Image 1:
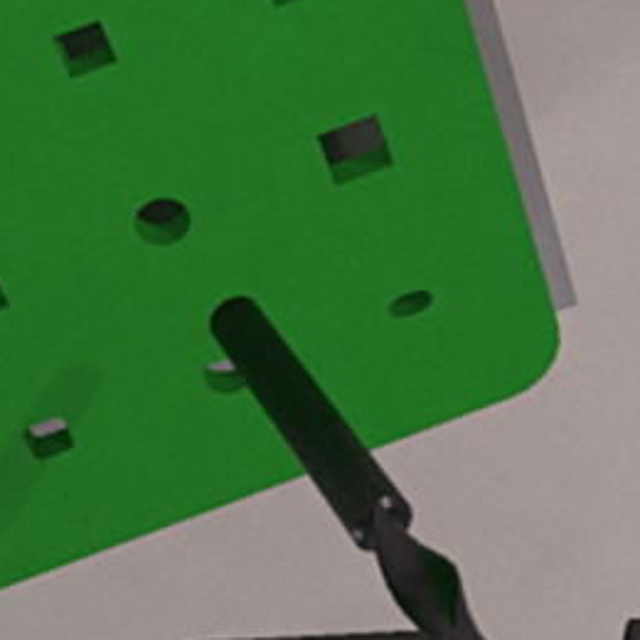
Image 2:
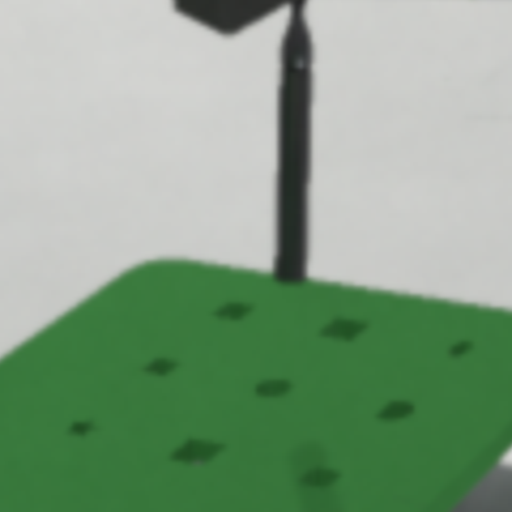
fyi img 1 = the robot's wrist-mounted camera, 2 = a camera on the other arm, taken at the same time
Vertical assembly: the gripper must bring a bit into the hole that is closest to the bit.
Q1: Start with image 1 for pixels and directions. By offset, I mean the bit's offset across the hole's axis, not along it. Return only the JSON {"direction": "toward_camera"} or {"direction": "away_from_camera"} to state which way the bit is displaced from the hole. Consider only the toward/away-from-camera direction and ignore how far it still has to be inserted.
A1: {"direction": "away_from_camera"}

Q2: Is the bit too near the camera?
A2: No

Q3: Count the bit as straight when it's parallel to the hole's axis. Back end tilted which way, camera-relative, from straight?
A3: Toward the camera.

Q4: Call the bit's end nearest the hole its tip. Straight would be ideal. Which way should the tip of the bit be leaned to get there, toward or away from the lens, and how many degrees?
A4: Toward the lens, 1.6°

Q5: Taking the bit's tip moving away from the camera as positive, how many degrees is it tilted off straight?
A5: 1.6°

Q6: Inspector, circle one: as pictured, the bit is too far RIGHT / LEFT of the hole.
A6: Right

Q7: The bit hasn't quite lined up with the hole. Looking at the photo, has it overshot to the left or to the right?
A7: It has overshot to the right.

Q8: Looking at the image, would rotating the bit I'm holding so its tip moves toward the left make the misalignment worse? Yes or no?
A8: Yes

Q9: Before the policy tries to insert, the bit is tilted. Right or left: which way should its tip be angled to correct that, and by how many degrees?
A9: Right, 13.7 degrees

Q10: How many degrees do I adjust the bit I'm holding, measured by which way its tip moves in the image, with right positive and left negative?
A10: 13.7°
